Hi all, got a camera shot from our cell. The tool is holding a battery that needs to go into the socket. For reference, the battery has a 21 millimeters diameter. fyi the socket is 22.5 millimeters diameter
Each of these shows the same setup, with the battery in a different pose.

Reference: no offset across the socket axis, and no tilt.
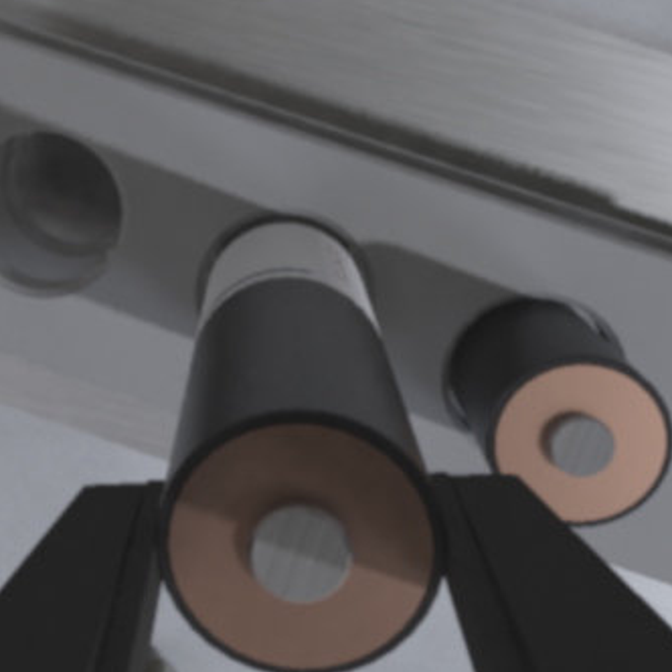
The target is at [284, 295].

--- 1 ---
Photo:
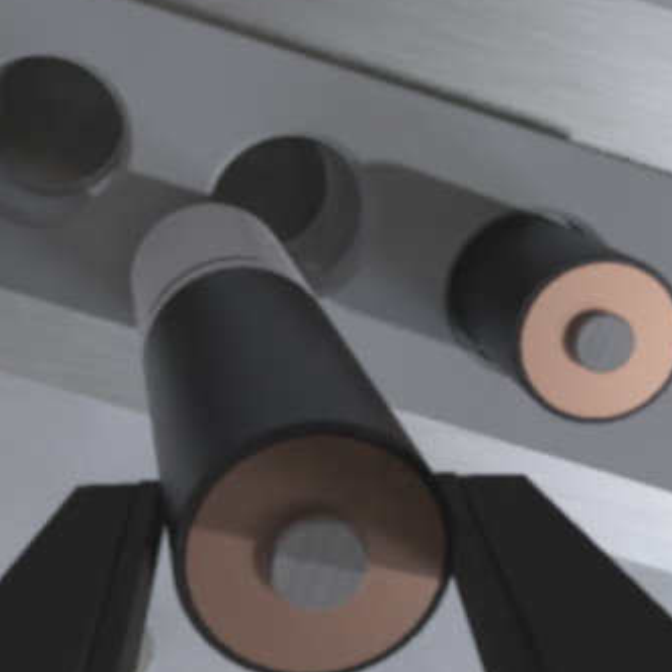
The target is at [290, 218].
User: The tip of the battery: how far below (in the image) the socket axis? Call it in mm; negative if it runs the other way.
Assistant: +7.8
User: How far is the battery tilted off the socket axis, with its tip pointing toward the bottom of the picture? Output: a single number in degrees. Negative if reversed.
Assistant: -3
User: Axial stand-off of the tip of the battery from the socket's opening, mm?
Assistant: Hard to tell when looking along the axis: roughly 0 to 12 mm. A side view would help.

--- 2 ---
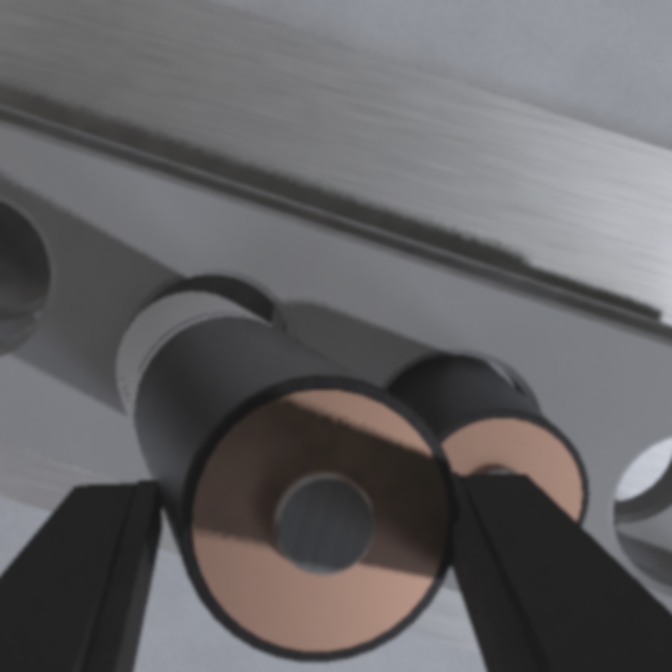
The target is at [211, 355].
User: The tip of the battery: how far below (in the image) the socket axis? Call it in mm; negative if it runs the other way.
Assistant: +1.2
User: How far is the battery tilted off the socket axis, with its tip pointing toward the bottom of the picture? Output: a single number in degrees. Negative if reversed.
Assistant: +6
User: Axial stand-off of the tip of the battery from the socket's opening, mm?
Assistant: Hard to tell when looking along the axis: roughly 0 to 12 mm. A side view would help.

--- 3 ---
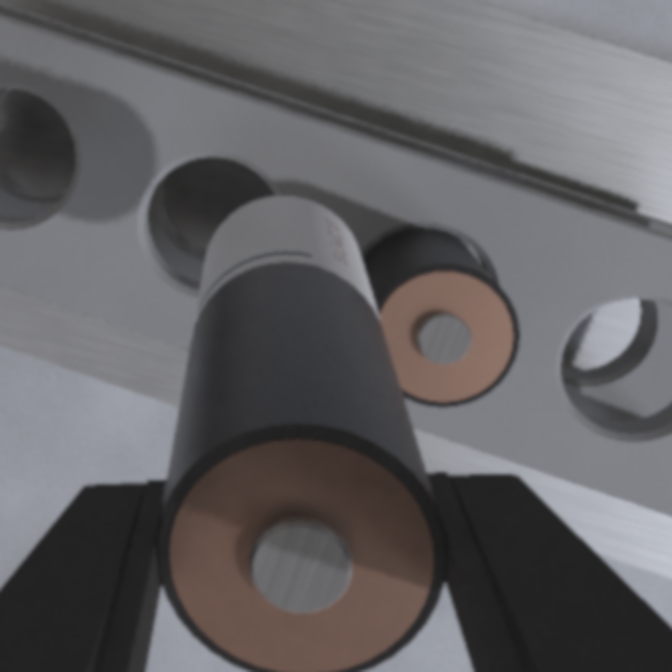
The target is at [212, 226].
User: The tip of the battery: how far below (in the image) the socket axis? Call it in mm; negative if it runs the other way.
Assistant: +0.1
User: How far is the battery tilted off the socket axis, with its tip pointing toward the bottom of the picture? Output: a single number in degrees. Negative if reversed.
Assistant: -4
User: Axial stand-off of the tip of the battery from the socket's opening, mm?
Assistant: Hard to tell when looking along the axis: roughly 22 to 40 mm. A side view would help.

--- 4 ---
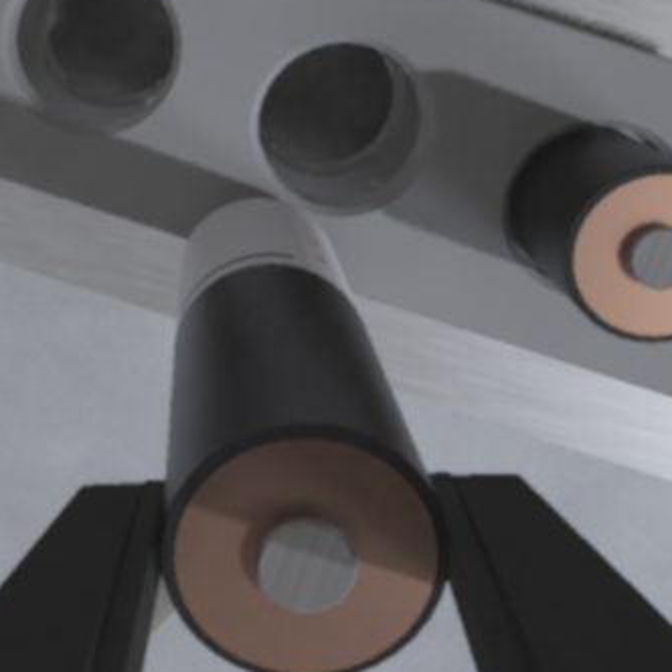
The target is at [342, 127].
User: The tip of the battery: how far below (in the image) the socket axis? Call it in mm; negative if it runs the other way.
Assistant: +19.4
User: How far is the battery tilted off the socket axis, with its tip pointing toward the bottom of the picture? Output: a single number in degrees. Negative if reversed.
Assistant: 0
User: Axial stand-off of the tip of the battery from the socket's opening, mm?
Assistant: Hard to tell when looking along the axis: roughly 0 to 12 mm. A side view would help.

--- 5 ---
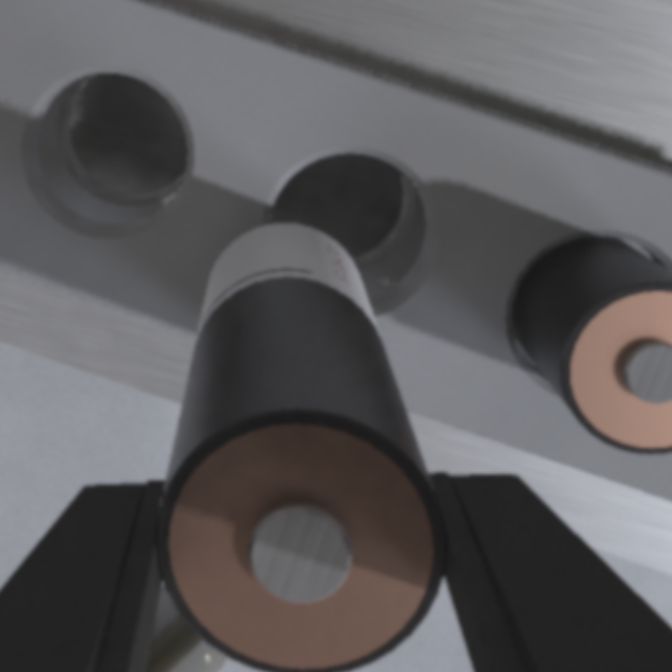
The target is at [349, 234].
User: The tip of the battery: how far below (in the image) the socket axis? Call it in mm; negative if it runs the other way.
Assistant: +8.0
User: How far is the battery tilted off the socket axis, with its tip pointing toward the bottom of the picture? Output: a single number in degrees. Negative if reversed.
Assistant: 0
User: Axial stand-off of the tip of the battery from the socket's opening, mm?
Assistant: Hard to tell when looking along the axis: roughly 0 to 15 mm. A side view would help.

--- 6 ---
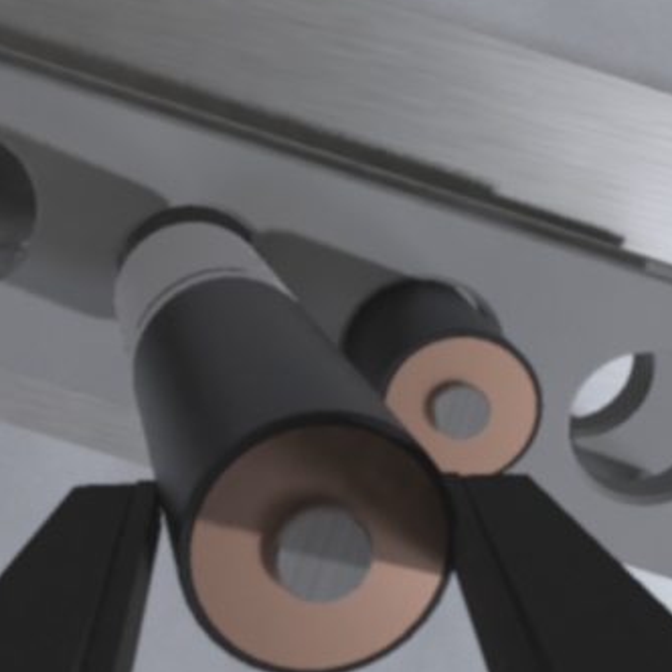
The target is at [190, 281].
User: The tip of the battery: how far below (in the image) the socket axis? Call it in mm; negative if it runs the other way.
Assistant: -0.5
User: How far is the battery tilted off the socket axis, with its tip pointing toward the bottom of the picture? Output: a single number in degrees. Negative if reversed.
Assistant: 0
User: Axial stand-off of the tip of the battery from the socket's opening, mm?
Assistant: Hard to tell when looking along the axis: roughly 4 to 21 mm. A side view would help.

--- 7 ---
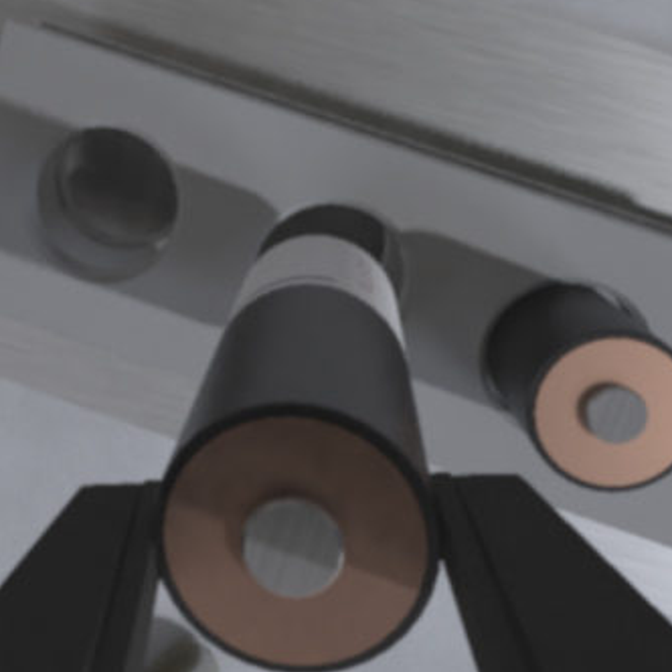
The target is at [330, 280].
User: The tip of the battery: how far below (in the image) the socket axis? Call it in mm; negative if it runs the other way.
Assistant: +1.6
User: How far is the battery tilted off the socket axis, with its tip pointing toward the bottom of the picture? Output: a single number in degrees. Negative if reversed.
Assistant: 0
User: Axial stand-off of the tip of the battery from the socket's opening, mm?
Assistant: Hard to tell when looking along the axis: roughly 5 to 22 mm. A side view would help.
